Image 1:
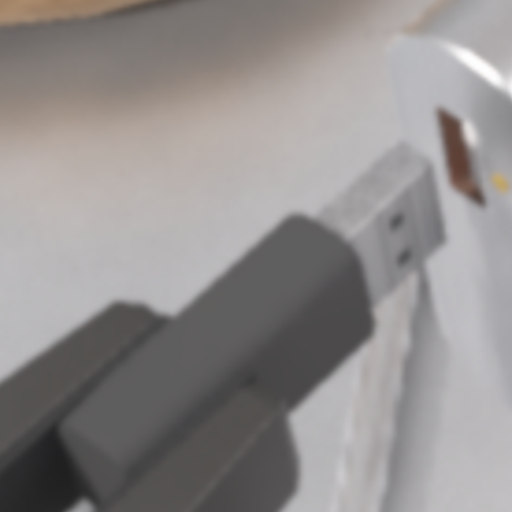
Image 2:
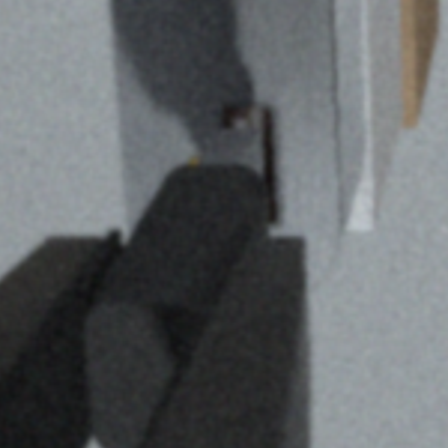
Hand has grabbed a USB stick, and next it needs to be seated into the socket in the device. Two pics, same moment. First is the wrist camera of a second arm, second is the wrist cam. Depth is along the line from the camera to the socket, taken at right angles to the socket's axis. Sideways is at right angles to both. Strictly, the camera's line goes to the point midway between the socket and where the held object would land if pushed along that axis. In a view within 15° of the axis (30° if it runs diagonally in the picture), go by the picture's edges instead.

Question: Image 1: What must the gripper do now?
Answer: It's lined up and straight, so push it straight in.
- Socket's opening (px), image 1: (461, 157)
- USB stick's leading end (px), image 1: (424, 190)
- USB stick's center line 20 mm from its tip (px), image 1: (274, 328)
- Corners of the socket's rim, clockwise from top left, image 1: (434, 102), (473, 126), (487, 210), (450, 187)
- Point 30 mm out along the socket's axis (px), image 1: (235, 364)
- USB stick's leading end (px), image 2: (241, 185)
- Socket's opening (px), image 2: (250, 166)
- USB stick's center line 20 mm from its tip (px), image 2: (201, 269)
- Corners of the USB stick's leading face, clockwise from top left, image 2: (214, 127), (261, 127), (267, 242), (222, 242)
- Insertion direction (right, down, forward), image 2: [0.00, -0.30, 0.95]
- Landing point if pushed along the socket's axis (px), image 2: (250, 167)
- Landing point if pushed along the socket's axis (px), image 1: (461, 156)
